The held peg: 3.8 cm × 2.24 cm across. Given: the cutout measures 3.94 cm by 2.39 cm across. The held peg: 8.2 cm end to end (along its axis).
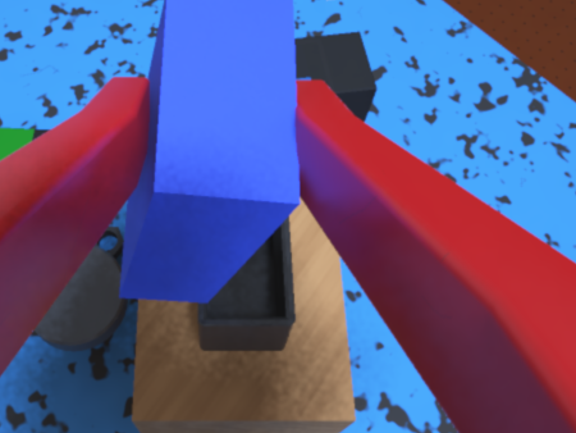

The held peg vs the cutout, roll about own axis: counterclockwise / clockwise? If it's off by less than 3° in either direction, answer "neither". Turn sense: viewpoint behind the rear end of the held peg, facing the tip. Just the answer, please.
neither

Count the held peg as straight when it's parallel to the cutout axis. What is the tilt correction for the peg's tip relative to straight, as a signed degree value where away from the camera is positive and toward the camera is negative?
-5°

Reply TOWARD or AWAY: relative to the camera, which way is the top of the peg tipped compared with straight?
TOWARD

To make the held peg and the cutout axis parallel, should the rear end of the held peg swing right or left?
Left

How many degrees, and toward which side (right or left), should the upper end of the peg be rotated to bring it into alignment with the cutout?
10° to the left

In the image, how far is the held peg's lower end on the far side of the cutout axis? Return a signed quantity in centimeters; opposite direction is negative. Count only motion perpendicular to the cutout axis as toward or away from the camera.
-0.59

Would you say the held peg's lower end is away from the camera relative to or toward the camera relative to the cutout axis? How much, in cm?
Toward, 0.59 cm
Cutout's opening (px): (245, 252)
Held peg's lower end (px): (167, 227)
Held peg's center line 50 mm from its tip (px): (198, 158)
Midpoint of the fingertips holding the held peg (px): (217, 113)
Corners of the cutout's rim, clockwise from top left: (207, 194), (279, 194), (286, 316), (206, 316)
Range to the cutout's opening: 22.7 cm
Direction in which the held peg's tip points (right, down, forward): [-0.18, 0.45, 0.88]
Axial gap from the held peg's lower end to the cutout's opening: 3.71 cm
